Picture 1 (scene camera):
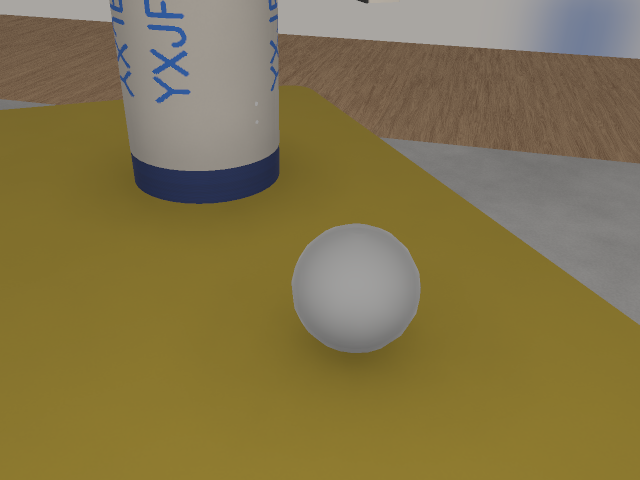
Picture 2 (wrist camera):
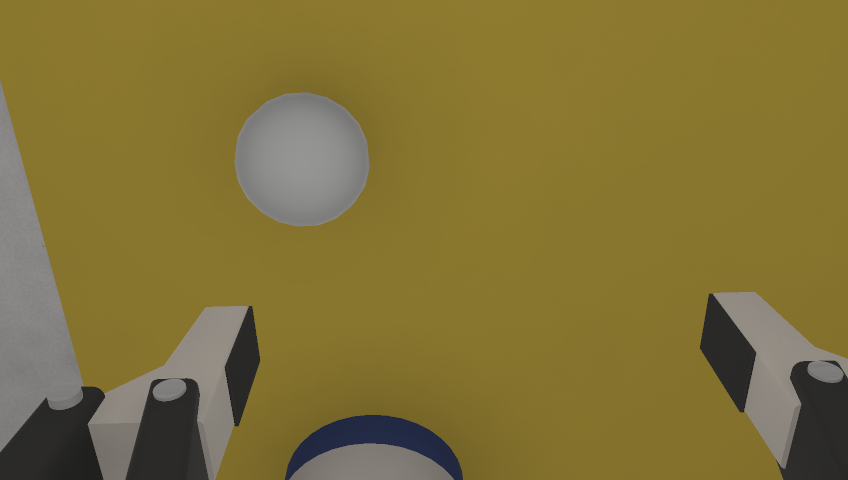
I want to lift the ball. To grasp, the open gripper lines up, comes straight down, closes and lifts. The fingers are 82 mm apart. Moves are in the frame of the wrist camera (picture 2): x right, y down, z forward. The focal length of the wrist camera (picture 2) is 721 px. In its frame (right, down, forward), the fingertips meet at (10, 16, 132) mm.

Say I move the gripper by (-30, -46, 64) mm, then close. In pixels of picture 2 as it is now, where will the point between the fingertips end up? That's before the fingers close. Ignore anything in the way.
(352, 131)

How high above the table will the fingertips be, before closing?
16 mm

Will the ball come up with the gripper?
Yes.

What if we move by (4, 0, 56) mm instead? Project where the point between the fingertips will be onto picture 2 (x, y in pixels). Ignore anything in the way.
(478, 301)

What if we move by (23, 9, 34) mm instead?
(569, 350)

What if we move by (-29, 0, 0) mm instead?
(320, 327)

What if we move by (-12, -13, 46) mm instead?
(417, 251)

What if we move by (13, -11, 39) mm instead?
(523, 262)

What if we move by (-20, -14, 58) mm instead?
(388, 248)

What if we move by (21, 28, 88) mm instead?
(527, 382)

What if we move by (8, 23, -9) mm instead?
(532, 466)
